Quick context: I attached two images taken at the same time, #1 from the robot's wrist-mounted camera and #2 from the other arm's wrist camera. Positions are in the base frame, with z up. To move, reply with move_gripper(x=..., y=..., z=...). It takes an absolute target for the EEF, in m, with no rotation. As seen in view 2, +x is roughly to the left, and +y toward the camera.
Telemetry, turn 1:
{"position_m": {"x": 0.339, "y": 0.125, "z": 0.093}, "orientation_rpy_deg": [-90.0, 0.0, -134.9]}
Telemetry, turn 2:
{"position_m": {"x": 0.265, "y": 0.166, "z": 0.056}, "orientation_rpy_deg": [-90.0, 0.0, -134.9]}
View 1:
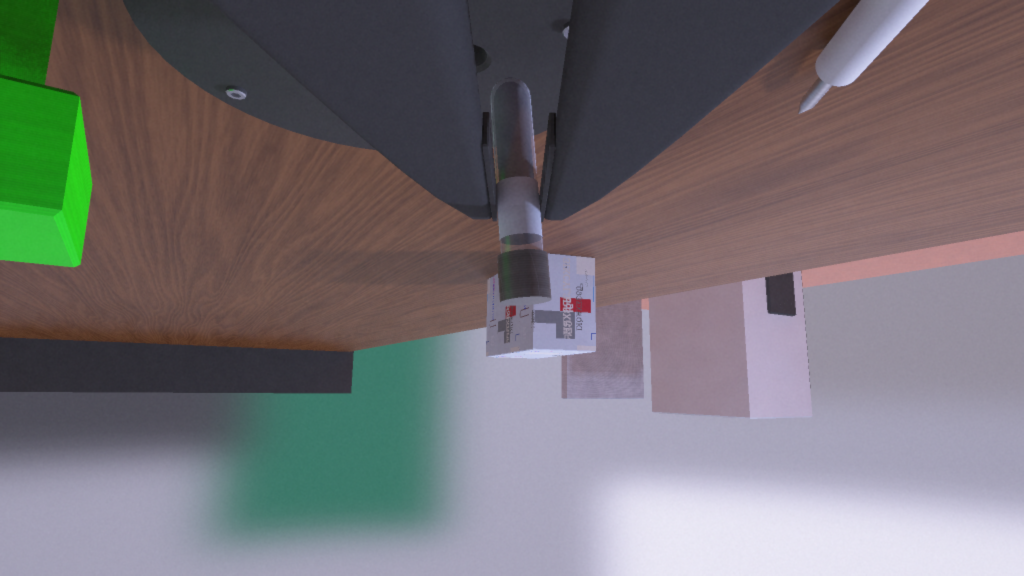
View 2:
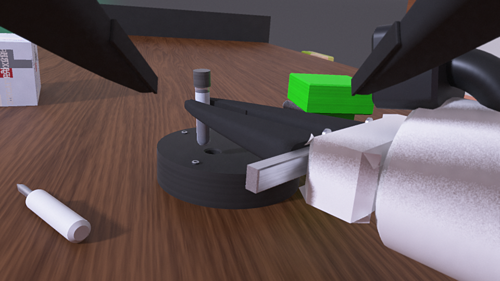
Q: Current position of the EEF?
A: {"x": 0.265, "y": 0.166, "z": 0.056}
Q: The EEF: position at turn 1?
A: {"x": 0.339, "y": 0.125, "z": 0.093}
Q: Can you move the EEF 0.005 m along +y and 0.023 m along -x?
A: move_gripper(x=0.242, y=0.171, z=0.056)
